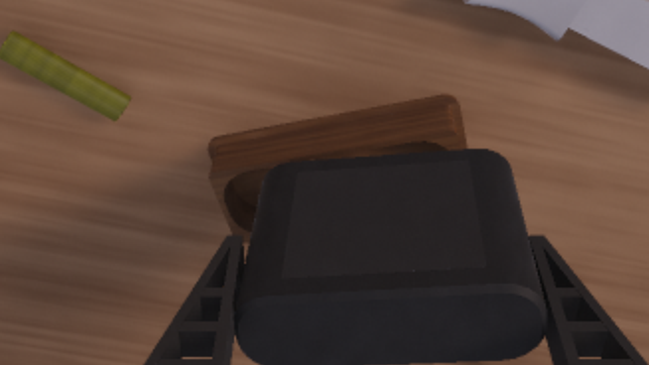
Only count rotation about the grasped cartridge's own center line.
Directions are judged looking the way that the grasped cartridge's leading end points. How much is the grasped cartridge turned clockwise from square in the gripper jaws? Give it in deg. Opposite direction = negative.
-7

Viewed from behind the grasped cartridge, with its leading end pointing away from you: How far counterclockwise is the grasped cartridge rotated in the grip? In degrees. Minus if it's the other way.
7

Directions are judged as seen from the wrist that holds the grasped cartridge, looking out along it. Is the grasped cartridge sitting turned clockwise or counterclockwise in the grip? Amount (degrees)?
counterclockwise, 7°

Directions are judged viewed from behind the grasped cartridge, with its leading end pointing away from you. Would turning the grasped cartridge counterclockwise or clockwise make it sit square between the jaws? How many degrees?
clockwise, 7°
